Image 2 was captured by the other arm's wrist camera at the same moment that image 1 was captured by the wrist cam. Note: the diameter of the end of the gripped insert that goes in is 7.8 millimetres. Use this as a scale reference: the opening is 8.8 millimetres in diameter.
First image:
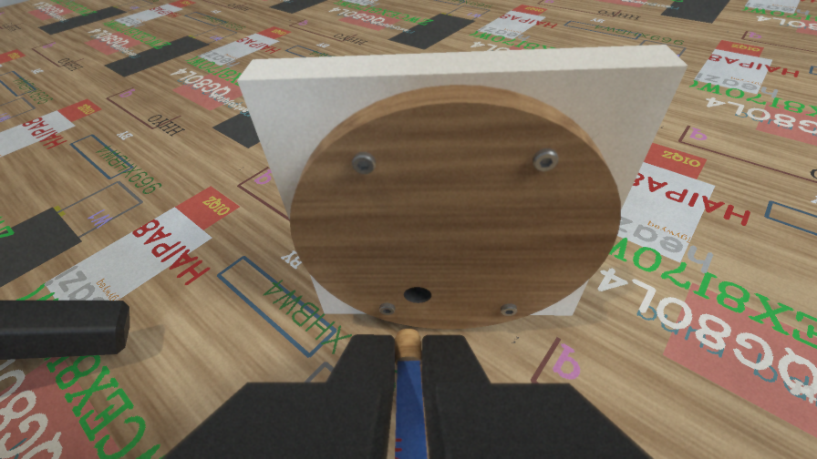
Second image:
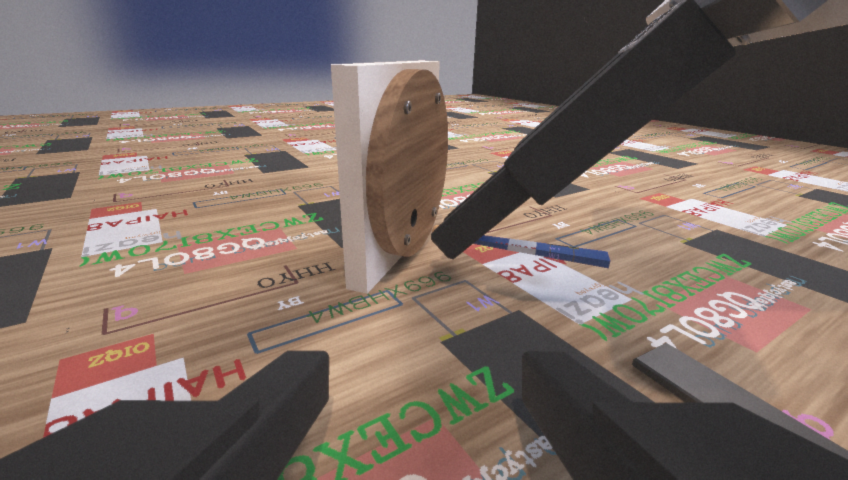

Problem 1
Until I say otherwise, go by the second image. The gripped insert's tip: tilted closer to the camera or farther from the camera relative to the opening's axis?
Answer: Closer

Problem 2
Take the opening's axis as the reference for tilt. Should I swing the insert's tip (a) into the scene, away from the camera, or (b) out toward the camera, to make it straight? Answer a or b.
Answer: a

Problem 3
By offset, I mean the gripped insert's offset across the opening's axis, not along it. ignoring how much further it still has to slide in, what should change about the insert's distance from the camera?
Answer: make it farther

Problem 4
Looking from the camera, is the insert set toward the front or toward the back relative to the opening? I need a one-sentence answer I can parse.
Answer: It is set toward the front.

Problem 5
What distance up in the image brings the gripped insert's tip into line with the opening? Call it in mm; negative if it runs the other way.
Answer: +5

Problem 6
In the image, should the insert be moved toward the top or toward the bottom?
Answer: Top
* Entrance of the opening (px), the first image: (417, 295)
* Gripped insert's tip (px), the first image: (407, 333)
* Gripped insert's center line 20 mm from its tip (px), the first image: (409, 401)
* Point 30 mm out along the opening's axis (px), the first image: (415, 391)
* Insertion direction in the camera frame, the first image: [0.04, -0.72, 0.69]
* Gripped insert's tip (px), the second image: (433, 232)
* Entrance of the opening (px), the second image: (413, 217)
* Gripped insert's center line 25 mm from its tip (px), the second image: (486, 240)
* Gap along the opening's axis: 11 mm
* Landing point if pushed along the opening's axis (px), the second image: (411, 229)
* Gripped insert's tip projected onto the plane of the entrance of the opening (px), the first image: (409, 303)

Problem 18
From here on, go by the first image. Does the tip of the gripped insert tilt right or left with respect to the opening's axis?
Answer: Left
